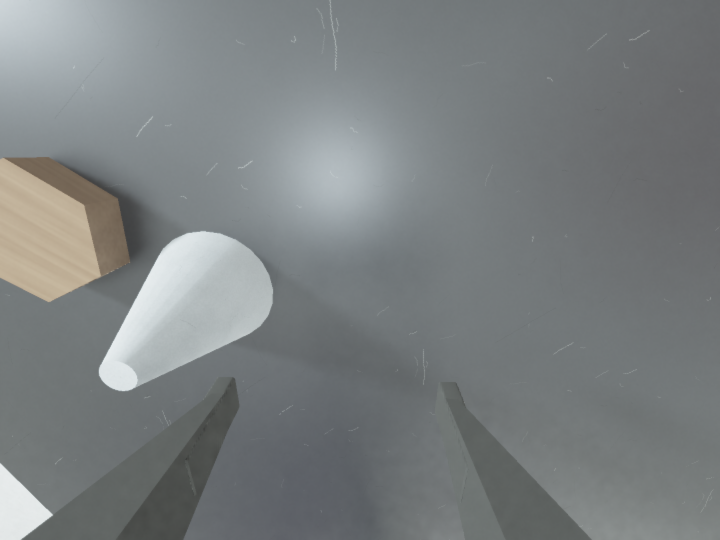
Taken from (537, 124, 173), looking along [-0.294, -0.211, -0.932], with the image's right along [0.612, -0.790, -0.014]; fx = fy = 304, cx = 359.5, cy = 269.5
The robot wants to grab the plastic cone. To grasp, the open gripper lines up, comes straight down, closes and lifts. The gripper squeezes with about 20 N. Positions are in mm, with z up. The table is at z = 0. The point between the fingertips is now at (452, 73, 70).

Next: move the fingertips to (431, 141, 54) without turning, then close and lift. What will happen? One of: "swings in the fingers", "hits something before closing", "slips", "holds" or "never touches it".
holds
